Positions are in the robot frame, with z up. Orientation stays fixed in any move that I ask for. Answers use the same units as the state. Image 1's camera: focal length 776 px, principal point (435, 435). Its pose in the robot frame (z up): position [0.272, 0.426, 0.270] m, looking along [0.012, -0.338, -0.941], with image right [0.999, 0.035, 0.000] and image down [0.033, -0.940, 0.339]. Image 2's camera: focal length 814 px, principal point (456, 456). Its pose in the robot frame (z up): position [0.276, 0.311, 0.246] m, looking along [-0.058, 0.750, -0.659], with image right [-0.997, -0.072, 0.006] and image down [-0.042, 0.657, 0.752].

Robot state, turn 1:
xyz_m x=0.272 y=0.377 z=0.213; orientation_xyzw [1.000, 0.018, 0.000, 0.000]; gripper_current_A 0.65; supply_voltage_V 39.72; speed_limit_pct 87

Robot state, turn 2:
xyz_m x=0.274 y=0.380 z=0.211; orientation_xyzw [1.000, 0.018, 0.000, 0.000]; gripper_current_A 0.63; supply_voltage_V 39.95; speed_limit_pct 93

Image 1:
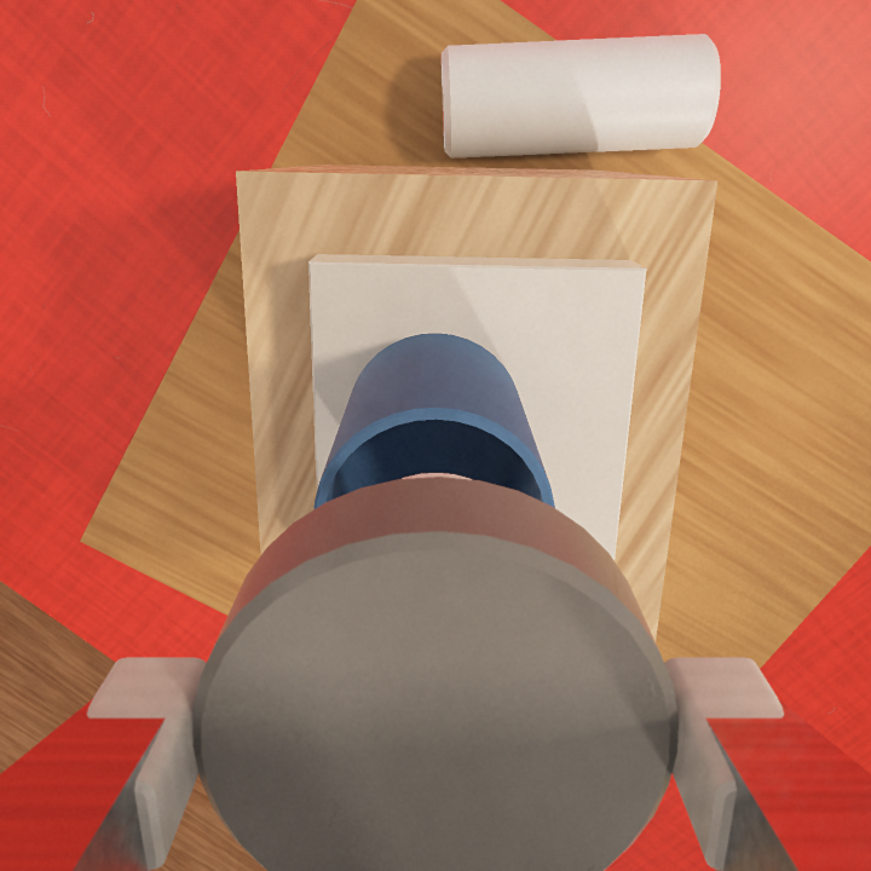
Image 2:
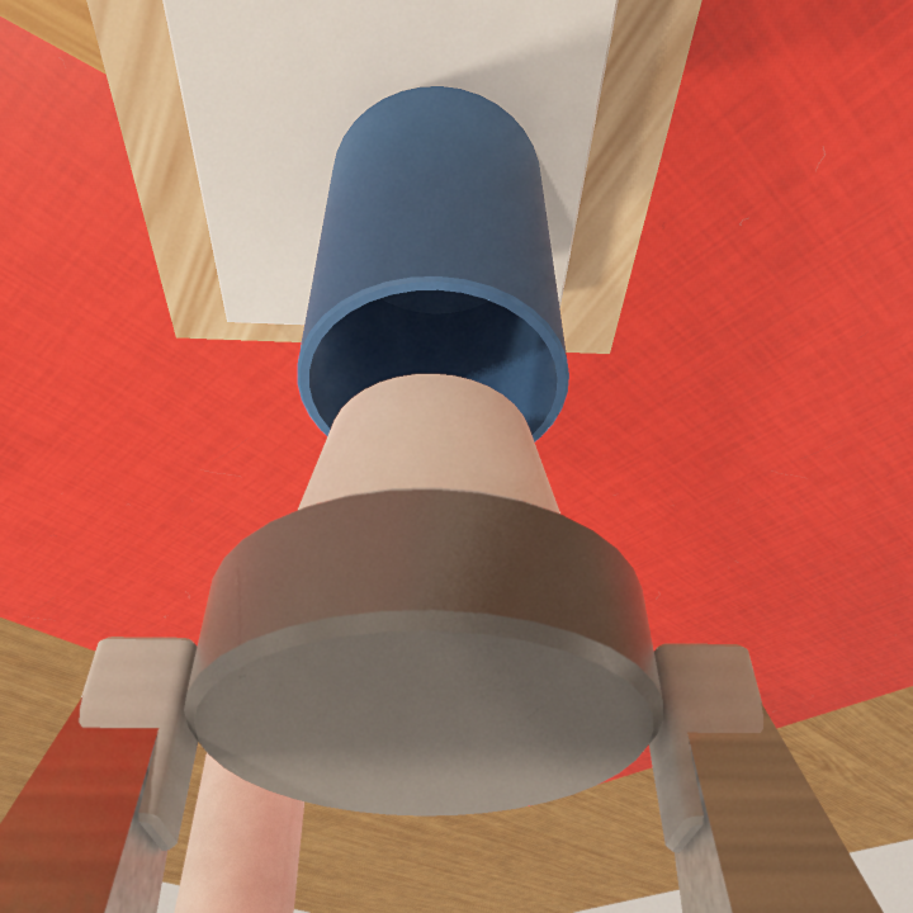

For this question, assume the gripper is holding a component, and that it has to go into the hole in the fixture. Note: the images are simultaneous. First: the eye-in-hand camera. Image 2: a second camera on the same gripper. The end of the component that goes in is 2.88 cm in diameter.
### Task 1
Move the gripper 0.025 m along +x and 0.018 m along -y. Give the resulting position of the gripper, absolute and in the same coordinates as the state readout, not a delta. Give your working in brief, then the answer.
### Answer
Now at x=0.274 y=0.380 z=0.211
Move by x=0.025 y=-0.018 z=0.000
x: 0.274 + 0.025 = 0.299
y: 0.380 - 0.018 = 0.362
z: 0.211 + 0.000 = 0.211
Answer: x=0.299 y=0.362 z=0.211
